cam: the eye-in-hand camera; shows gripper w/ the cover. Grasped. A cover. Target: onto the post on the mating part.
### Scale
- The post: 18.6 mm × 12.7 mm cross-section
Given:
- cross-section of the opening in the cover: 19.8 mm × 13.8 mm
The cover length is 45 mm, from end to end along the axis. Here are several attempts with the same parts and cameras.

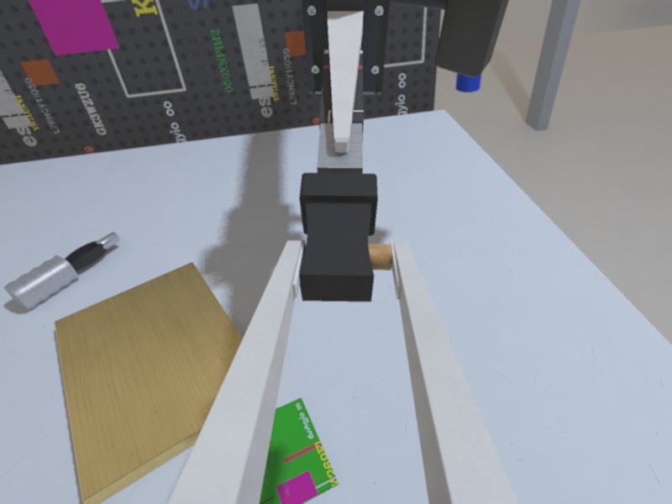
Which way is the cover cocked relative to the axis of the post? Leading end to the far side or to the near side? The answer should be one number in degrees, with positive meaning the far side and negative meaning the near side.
0
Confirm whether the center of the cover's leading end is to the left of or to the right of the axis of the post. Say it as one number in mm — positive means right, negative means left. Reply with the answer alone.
0.0

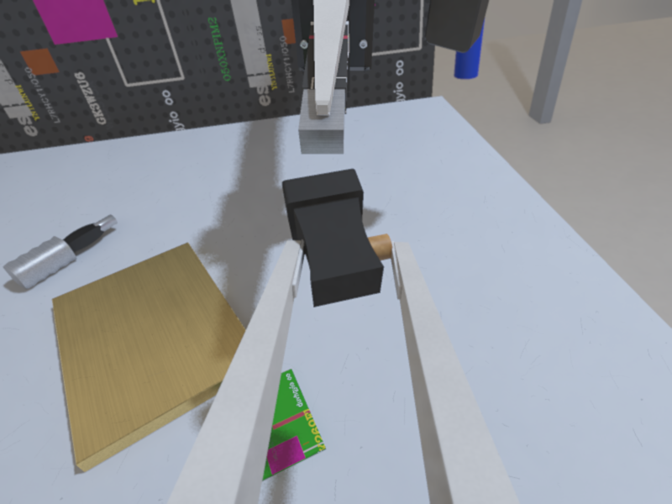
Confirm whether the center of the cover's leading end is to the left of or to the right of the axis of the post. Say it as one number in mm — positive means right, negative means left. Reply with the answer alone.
1.1

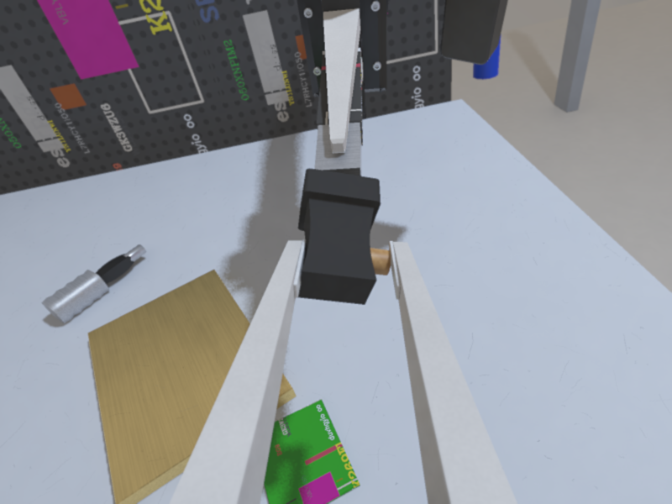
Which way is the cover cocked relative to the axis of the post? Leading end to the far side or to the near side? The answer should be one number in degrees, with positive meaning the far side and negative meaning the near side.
0
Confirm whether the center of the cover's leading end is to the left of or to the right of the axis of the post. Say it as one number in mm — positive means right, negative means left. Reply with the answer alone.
0.0

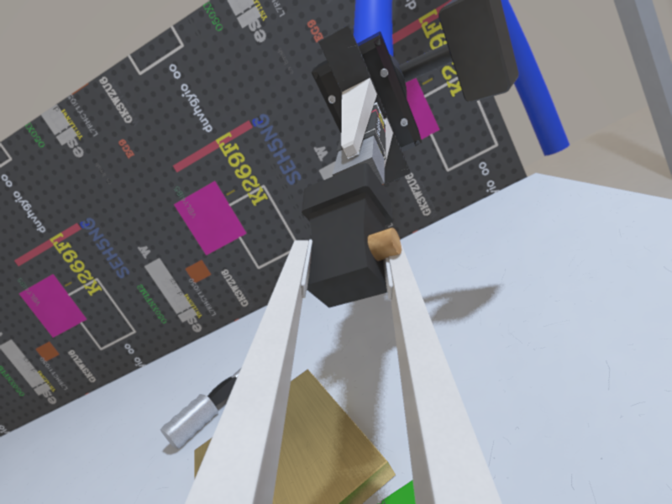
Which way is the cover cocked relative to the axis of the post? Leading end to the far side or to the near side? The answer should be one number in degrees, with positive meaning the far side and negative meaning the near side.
-20
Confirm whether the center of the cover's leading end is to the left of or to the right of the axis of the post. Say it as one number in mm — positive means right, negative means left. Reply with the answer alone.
-3.2

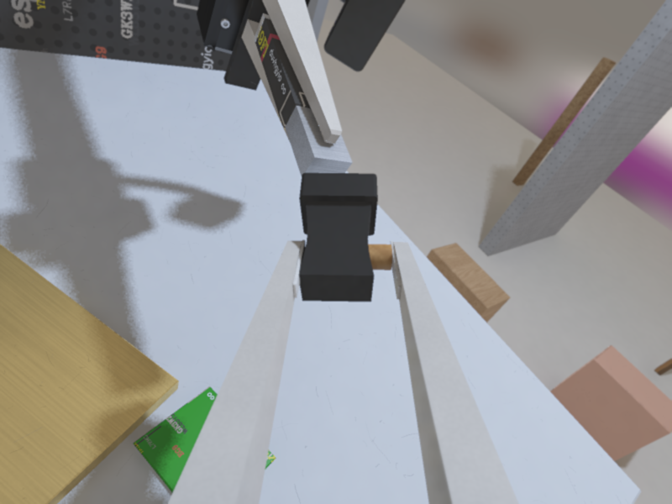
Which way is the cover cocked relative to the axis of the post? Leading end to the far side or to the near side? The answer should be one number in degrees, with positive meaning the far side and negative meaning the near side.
14
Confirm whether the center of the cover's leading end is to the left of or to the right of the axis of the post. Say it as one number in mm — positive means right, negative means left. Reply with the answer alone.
1.4

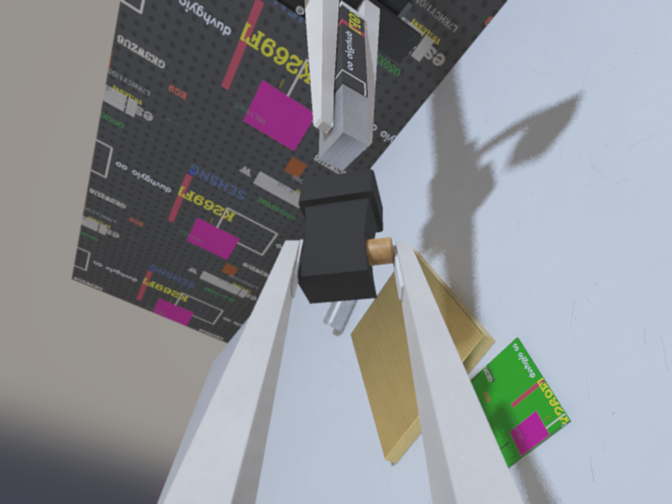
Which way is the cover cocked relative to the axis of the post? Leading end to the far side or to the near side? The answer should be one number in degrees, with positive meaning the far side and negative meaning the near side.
8
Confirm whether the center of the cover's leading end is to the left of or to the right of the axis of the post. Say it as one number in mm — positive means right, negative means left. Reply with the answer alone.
0.1

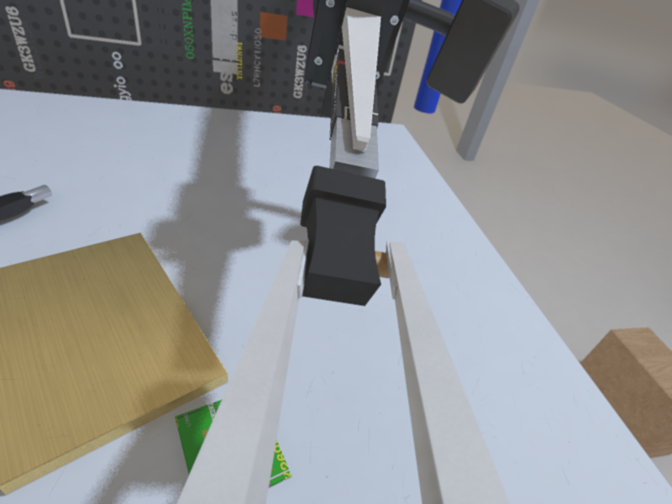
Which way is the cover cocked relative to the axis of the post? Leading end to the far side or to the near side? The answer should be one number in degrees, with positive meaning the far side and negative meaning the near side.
-3
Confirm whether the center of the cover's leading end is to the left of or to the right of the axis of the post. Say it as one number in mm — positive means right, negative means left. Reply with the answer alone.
-4.3

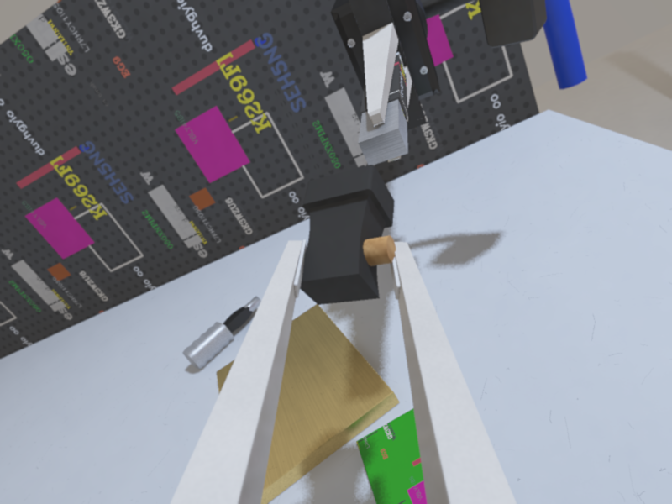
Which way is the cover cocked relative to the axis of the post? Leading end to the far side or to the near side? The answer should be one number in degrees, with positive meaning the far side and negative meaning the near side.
-13
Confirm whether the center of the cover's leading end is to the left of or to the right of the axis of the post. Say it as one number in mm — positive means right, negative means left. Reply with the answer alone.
-11.5
